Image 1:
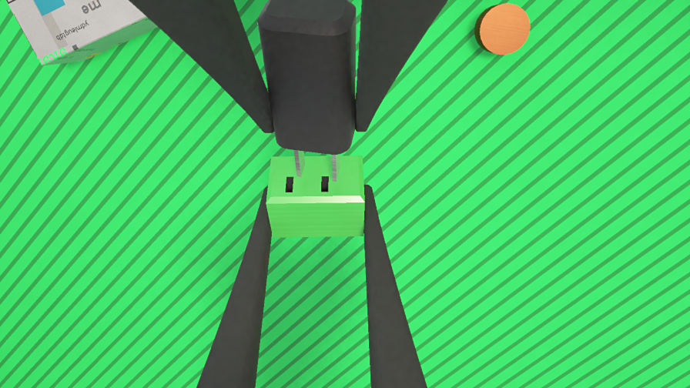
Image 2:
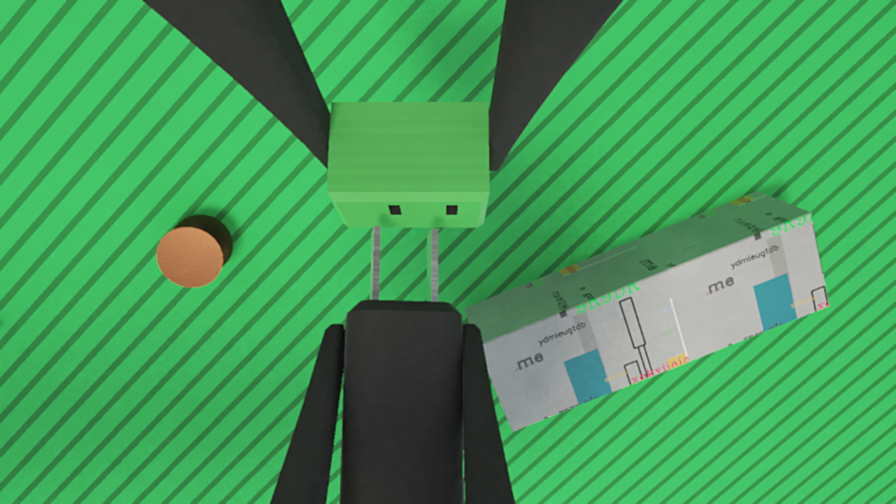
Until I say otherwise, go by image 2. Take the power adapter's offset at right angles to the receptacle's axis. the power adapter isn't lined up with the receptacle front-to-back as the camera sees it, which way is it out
back, away from the camera
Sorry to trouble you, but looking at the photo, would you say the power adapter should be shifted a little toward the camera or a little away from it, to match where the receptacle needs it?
toward
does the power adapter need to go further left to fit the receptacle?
no
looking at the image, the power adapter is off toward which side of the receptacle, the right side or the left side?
the left side
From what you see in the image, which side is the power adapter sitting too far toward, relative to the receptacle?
The left
